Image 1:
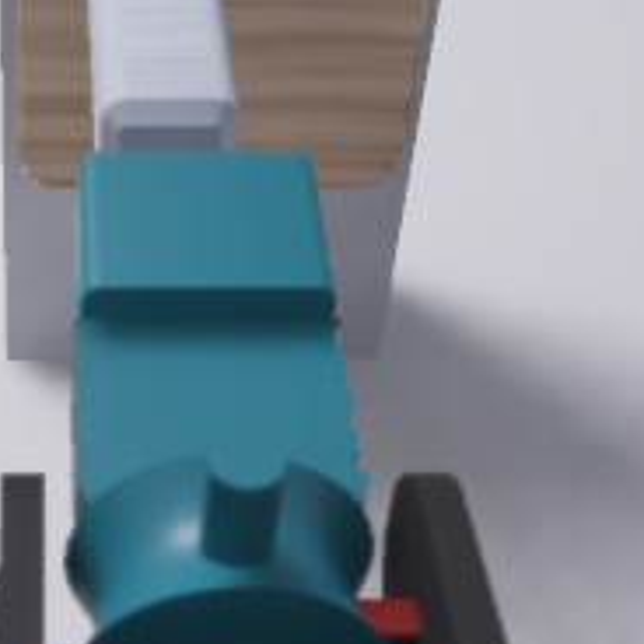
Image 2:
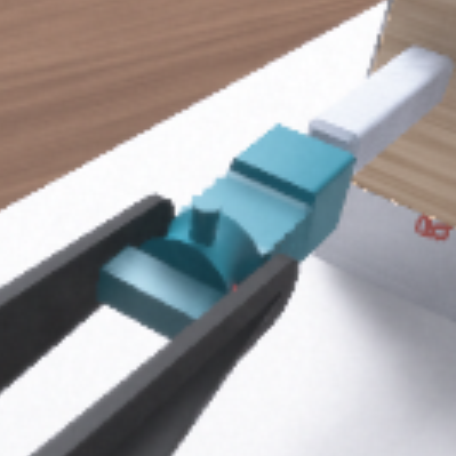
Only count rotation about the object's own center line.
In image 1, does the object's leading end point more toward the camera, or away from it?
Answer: away
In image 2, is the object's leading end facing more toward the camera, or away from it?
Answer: away
